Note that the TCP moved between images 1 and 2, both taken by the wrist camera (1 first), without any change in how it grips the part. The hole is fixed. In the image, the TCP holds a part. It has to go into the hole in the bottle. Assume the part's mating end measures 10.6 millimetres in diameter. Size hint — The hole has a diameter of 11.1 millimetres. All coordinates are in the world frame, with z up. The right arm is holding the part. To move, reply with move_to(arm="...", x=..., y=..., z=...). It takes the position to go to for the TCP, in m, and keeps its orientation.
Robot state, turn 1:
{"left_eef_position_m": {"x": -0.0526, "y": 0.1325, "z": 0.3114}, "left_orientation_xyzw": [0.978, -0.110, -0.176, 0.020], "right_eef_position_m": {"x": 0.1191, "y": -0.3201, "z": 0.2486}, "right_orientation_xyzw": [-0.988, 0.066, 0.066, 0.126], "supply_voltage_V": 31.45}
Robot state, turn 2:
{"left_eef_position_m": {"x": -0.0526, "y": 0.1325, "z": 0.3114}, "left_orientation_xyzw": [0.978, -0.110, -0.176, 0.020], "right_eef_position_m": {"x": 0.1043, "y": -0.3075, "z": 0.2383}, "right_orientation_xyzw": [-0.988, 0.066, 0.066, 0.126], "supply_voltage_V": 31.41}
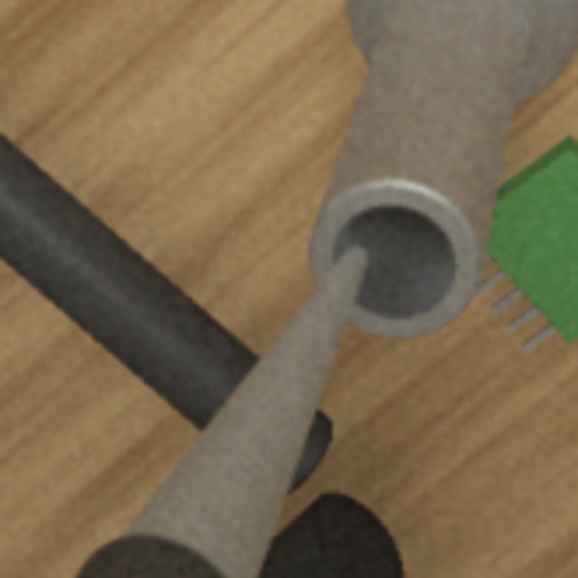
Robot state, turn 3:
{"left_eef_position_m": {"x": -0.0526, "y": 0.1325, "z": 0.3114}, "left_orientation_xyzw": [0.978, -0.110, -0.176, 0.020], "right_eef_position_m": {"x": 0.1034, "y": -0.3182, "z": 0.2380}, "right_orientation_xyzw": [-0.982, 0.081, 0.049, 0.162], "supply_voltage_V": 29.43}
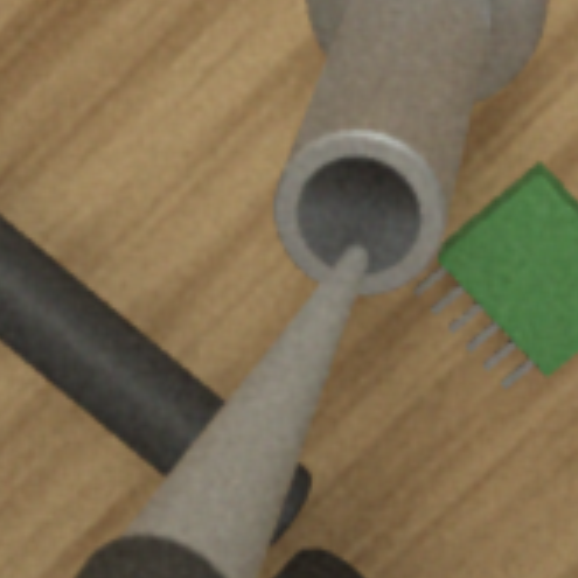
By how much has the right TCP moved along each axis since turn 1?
{"x": -0.0157, "y": 0.0019, "z": -0.0106}
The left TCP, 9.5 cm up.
move_to(arm="left", x=-0.0526, y=0.1325, z=0.4064)
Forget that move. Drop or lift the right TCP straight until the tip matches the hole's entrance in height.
move_to(arm="right", x=0.1034, y=-0.3182, z=0.2366)
